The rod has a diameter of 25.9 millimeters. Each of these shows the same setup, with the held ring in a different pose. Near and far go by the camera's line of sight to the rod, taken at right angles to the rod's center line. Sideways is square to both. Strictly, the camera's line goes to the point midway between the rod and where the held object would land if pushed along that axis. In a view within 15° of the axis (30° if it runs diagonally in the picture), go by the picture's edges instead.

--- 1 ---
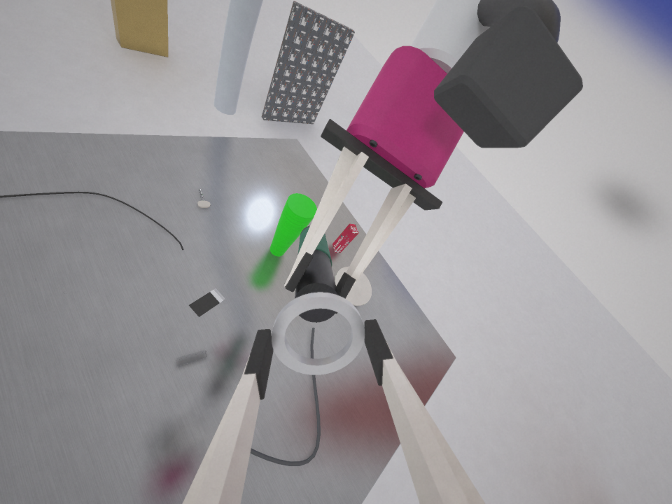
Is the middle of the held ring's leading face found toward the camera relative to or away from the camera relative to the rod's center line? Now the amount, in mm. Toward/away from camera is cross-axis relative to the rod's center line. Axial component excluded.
0 mm
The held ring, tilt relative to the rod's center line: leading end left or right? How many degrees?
0 degrees
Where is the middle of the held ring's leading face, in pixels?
(318, 332)
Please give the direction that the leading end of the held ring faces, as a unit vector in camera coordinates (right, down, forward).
[-0.11, -0.32, 0.94]

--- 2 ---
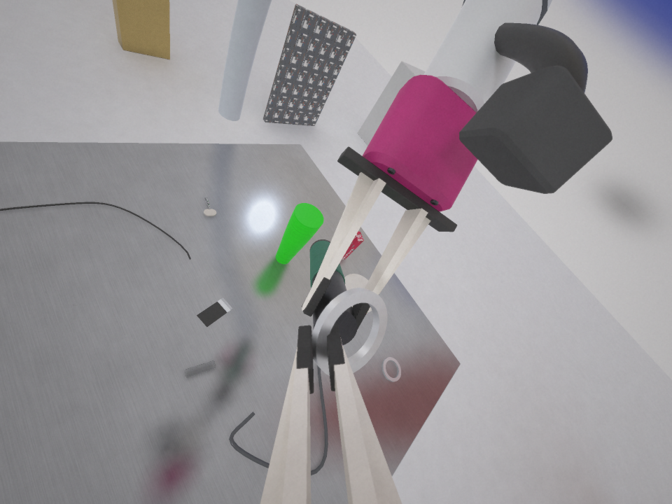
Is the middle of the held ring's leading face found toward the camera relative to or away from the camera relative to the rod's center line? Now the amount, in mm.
Toward, 14 mm
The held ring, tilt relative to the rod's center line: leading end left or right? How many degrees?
Left, 29 degrees
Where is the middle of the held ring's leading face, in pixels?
(349, 329)
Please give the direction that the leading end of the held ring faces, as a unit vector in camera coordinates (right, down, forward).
[-0.59, -0.22, 0.78]

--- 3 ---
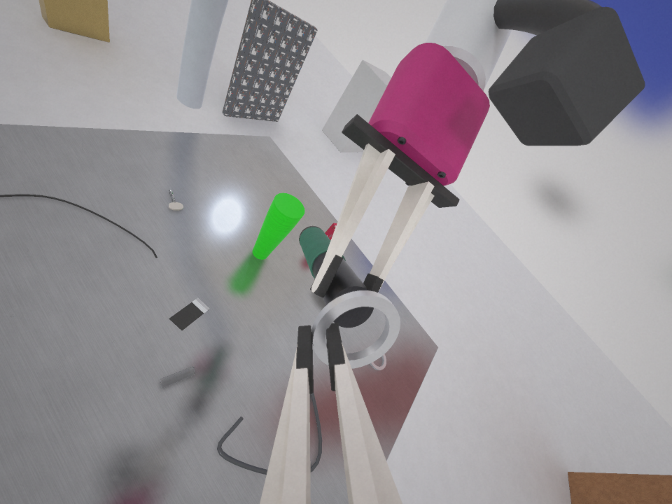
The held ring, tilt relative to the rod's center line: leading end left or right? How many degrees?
Right, 2 degrees
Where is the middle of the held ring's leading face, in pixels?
(355, 328)
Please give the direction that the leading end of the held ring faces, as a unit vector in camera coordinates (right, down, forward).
[-0.25, -0.39, 0.89]

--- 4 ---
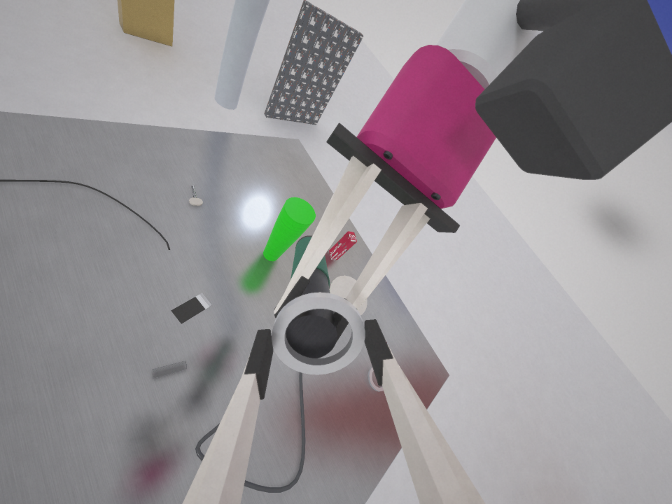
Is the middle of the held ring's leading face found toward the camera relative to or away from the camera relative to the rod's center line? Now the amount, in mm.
Toward, 5 mm
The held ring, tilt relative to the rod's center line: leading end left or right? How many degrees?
Right, 2 degrees
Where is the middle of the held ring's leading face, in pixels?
(319, 332)
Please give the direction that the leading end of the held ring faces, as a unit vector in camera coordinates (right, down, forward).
[-0.08, -0.33, 0.94]

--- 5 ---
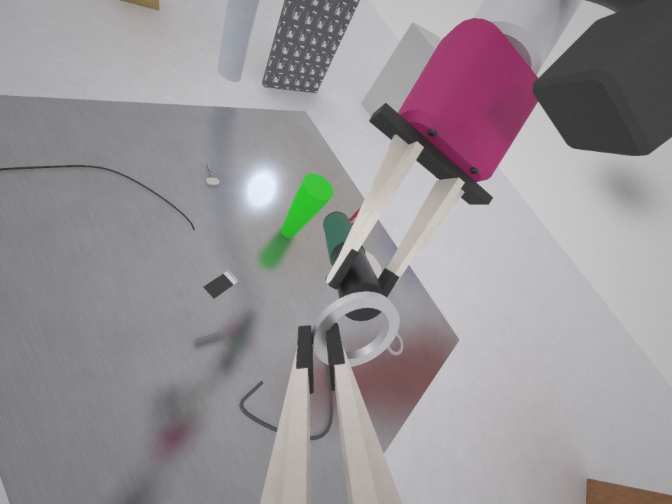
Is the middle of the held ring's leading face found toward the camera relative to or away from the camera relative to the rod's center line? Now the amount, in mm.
Toward, 3 mm
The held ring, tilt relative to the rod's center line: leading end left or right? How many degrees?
Left, 9 degrees
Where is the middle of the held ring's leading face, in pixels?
(355, 328)
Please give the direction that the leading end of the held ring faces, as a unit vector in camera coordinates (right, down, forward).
[-0.29, -0.44, 0.85]

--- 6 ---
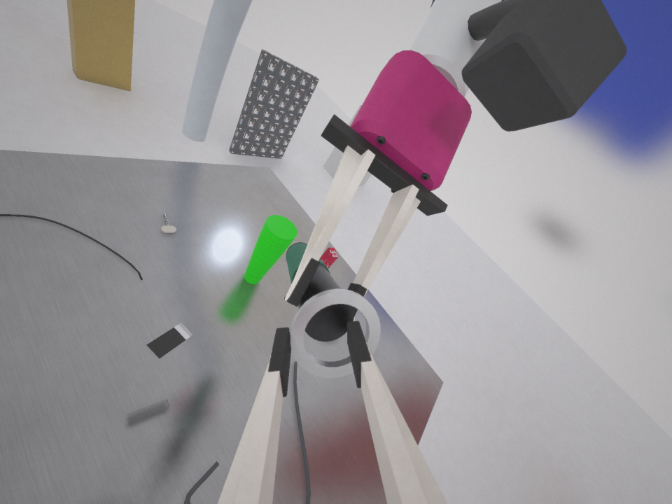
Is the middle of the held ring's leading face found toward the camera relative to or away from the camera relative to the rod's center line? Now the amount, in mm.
Away, 7 mm
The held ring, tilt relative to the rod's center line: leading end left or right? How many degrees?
0 degrees
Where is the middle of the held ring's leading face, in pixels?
(335, 331)
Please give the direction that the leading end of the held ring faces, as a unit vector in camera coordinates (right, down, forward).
[-0.23, -0.17, 0.96]

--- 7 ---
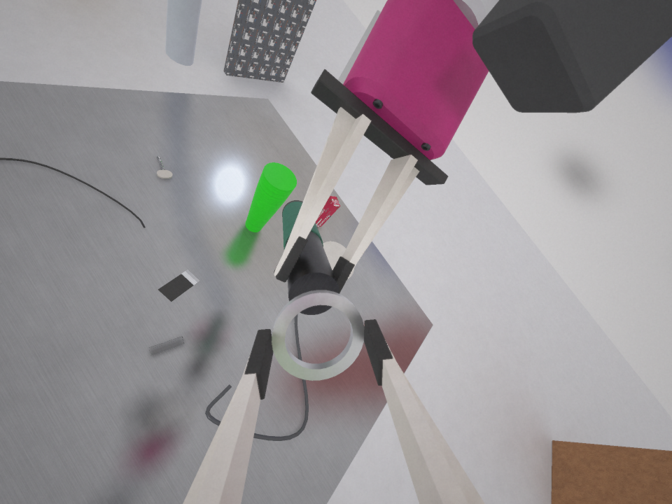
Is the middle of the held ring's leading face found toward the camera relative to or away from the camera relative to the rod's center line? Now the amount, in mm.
Away, 12 mm
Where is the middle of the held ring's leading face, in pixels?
(318, 333)
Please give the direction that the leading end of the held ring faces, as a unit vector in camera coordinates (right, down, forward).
[-0.19, -0.15, 0.97]

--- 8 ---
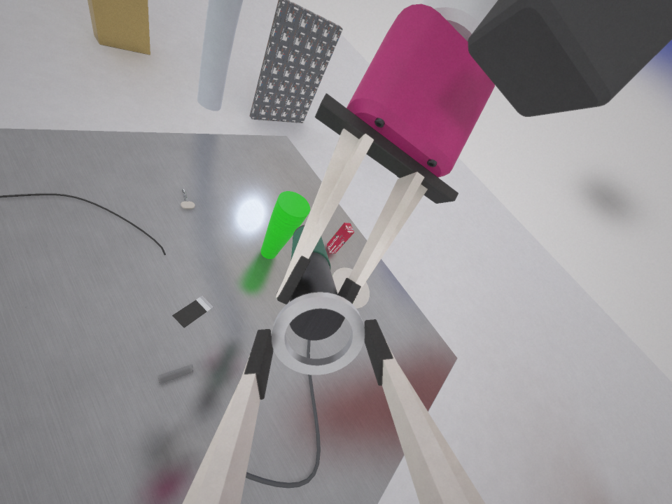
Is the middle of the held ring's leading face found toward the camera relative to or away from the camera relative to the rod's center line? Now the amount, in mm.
Away, 7 mm
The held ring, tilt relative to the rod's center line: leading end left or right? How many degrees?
Right, 2 degrees
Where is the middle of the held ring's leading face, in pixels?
(318, 332)
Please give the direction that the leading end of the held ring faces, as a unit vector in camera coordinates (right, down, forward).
[-0.11, -0.32, 0.94]
